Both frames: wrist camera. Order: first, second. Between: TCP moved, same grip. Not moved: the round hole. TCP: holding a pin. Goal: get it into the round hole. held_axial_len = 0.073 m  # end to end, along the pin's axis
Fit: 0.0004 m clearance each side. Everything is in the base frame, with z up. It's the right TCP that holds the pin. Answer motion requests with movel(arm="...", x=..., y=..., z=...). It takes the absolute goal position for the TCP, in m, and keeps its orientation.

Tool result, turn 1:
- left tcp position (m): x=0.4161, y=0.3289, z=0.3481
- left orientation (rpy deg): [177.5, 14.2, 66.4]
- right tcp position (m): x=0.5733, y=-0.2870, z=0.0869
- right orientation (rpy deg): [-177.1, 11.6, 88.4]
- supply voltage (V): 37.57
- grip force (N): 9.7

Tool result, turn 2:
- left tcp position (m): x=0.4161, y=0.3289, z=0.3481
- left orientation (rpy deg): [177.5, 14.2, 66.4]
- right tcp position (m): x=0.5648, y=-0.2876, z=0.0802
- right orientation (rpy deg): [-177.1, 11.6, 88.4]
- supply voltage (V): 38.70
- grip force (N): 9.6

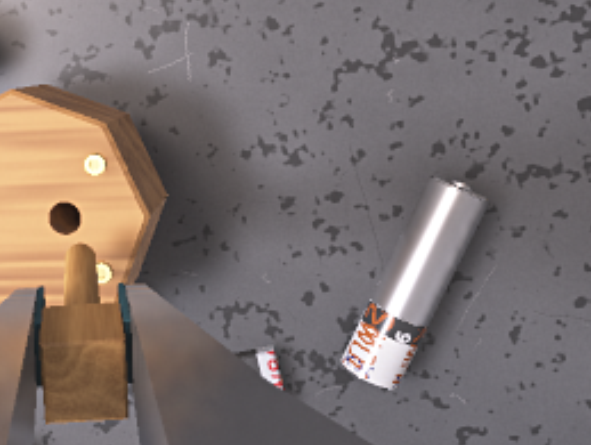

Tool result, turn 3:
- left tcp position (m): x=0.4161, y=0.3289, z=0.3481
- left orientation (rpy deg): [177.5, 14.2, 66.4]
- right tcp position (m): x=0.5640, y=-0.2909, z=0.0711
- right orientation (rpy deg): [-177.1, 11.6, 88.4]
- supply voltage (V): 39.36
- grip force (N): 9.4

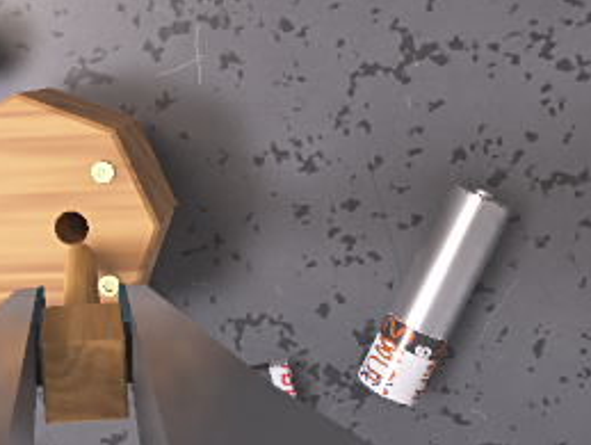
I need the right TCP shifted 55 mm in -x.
movel(arm="right", x=0.5090, y=-0.2909, z=0.0711)
